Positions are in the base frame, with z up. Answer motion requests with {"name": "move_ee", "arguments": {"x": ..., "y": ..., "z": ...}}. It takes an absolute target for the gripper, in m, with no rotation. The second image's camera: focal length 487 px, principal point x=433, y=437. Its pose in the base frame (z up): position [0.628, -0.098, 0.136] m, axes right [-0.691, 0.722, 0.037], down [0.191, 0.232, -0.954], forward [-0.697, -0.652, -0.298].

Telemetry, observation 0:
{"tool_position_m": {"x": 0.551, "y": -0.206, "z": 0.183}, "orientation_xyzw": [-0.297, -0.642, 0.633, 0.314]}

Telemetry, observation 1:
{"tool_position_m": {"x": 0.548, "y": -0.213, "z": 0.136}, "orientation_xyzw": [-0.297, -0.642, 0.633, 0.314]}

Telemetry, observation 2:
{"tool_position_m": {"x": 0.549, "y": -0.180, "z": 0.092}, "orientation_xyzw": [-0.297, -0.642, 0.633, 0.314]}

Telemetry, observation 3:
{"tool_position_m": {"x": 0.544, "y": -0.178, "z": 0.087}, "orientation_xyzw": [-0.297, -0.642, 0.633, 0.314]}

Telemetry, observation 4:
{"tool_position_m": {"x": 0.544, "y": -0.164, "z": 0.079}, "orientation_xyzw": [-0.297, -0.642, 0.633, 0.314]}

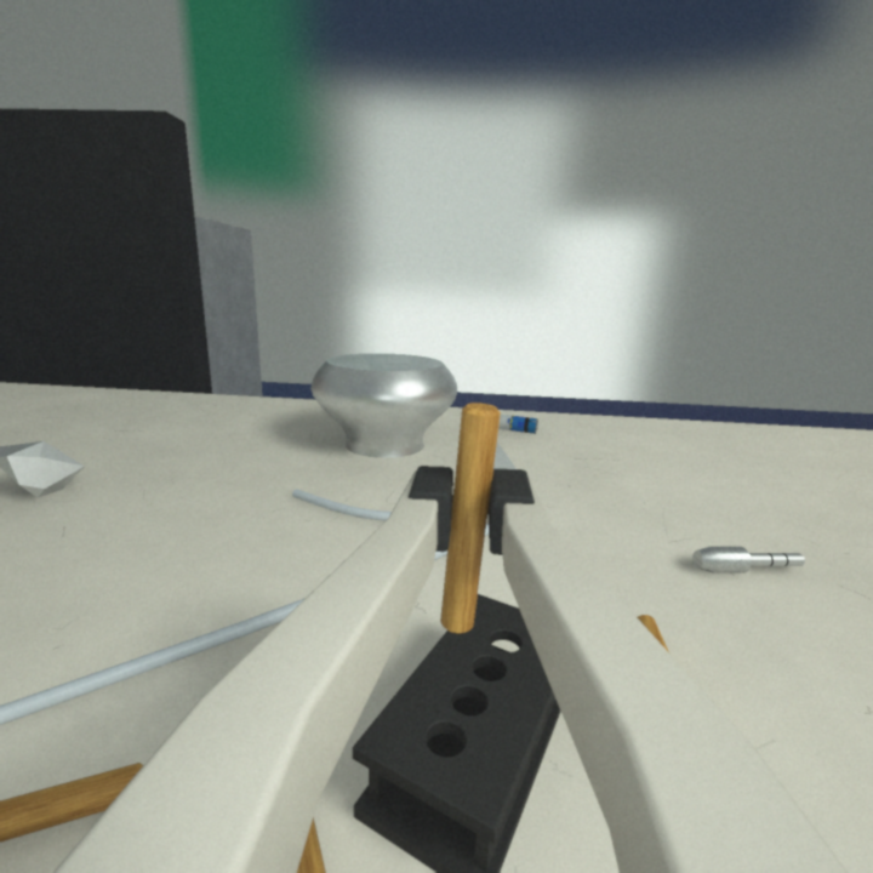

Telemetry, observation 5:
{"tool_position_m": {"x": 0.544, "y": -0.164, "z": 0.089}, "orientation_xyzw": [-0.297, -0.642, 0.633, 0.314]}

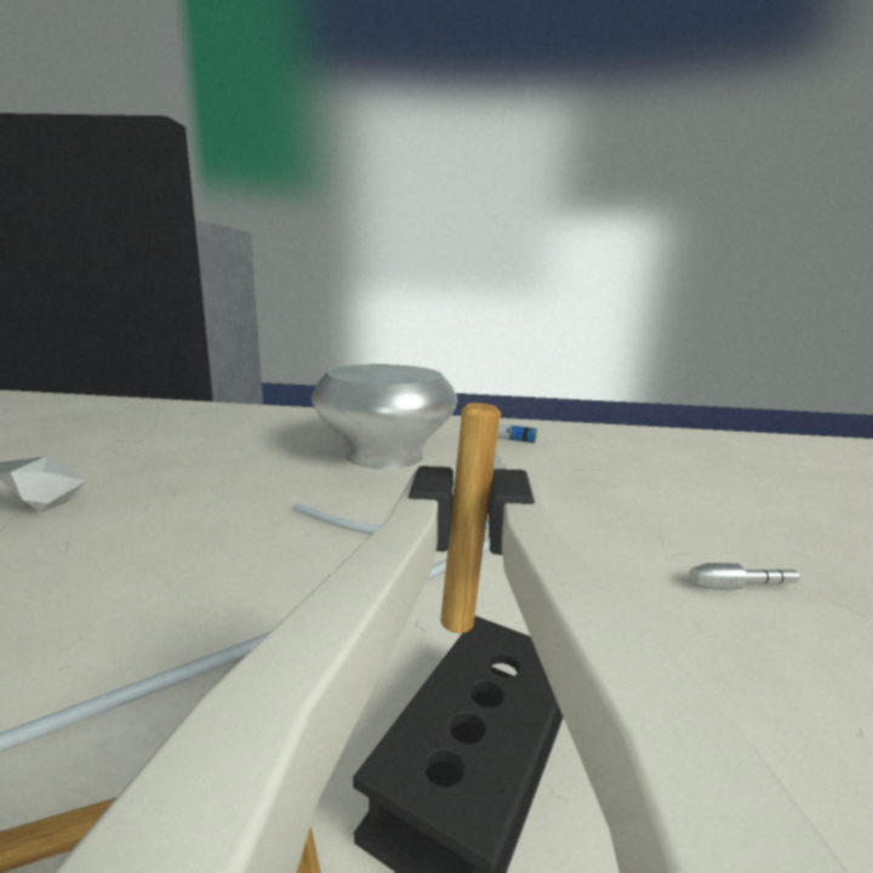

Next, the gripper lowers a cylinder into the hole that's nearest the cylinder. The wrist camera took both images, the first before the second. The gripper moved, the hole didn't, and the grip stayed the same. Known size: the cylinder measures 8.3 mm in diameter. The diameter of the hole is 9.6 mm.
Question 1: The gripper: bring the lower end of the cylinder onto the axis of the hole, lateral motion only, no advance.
{"name": "move_ee", "arguments": {"x": 0.541, "y": -0.161, "z": 0.089}}
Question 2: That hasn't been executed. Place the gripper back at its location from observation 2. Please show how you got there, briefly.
Now at {"x": 0.544, "y": -0.164, "z": 0.089}
Move by {"x": 0.005, "y": -0.016, "z": 0.003}
x: 0.544 + 0.005 = 0.549
y: -0.164 - 0.016 = -0.180
z: 0.089 + 0.003 = 0.092
So: {"name": "move_ee", "arguments": {"x": 0.549, "y": -0.180, "z": 0.092}}
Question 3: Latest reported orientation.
[-0.297, -0.642, 0.633, 0.314]
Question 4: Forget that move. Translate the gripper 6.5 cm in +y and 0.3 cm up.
{"name": "move_ee", "arguments": {"x": 0.544, "y": -0.099, "z": 0.092}}
